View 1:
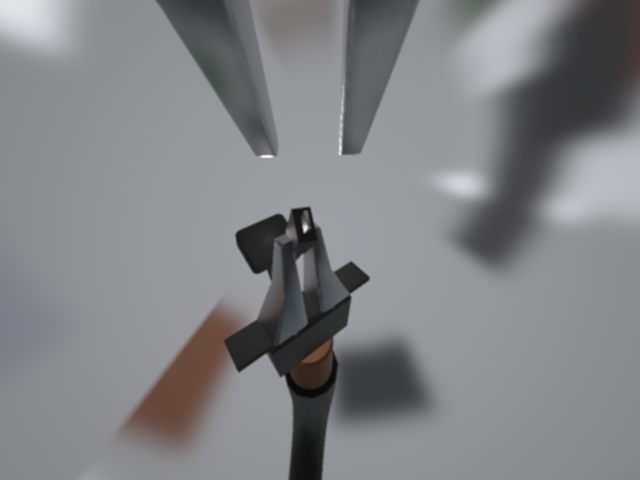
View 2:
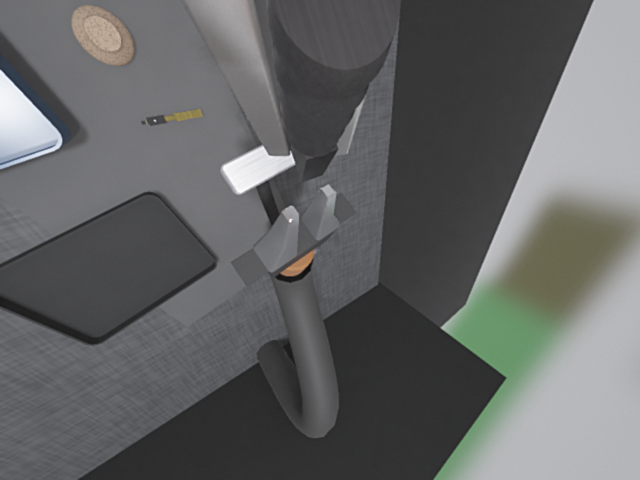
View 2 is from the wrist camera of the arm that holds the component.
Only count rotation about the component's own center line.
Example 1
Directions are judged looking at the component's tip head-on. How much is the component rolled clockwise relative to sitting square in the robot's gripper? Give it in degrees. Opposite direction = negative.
18
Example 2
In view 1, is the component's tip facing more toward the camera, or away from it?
Toward
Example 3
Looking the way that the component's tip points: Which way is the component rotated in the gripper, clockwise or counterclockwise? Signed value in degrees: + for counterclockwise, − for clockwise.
18
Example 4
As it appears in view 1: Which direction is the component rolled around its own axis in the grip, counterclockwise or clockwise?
Clockwise
